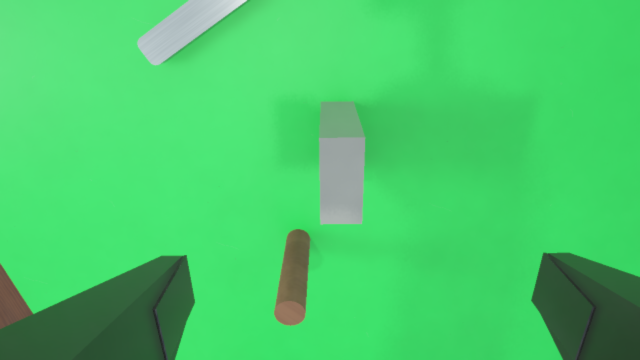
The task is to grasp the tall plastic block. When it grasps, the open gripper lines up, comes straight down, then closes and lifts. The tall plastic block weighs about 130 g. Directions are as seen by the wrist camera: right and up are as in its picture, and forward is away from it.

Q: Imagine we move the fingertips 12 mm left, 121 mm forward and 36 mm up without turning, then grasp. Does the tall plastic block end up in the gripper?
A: Yes
